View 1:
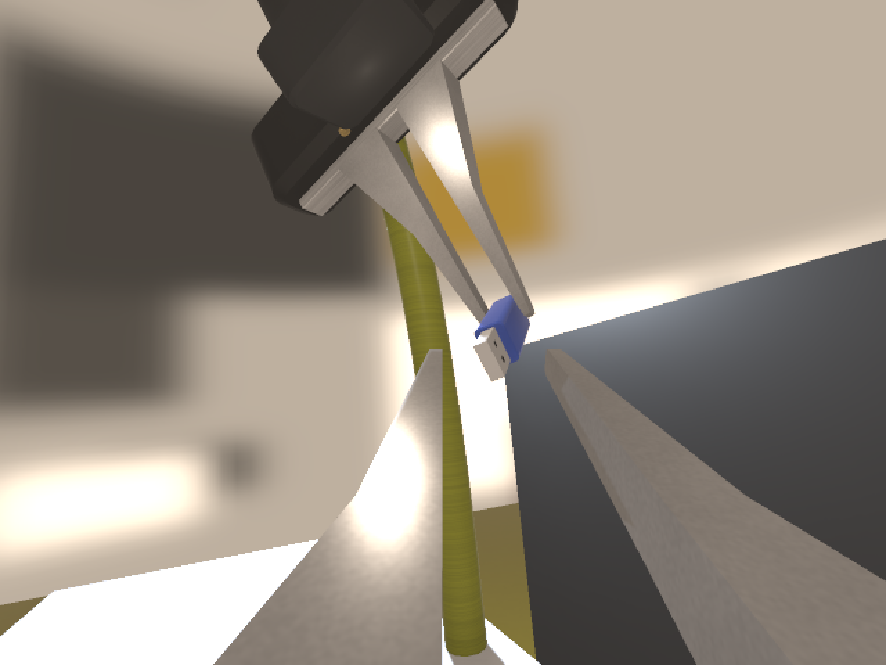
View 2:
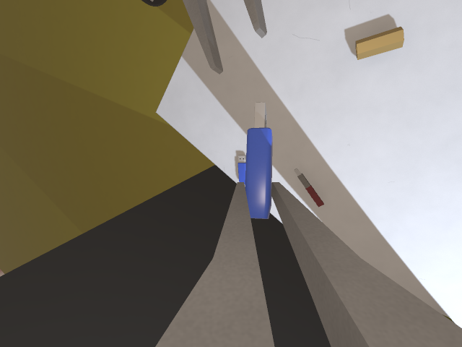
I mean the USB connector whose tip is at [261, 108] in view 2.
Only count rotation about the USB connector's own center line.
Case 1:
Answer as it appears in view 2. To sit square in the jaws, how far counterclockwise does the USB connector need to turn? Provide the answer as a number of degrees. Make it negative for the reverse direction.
-12
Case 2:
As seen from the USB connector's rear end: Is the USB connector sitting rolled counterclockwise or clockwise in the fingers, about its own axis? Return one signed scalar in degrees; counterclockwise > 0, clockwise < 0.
12
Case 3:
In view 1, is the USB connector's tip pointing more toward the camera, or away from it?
toward
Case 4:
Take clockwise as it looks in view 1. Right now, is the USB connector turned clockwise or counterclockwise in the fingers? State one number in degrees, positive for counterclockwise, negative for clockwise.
-12
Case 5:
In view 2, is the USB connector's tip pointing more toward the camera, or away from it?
away
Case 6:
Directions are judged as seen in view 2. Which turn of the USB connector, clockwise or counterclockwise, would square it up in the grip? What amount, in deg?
clockwise, 12°
